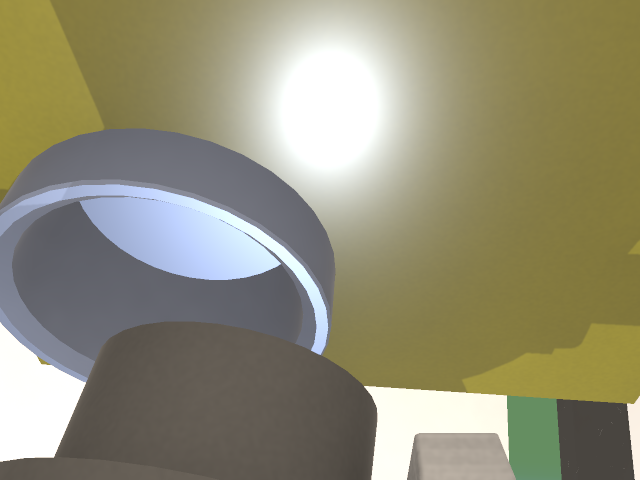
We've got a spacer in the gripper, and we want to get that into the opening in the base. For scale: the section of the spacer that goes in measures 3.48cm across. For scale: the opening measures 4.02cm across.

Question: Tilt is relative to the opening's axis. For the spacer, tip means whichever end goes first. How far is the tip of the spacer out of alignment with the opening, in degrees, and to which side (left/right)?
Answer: 3 degrees, right
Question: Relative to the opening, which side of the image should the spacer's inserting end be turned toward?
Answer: Left
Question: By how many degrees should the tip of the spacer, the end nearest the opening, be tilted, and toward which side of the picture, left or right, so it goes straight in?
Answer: 3° to the left
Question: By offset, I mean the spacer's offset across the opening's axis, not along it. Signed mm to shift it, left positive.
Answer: 12.7 mm
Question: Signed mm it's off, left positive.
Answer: -12.7 mm
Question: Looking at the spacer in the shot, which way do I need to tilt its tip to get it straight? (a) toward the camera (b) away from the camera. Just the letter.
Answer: b
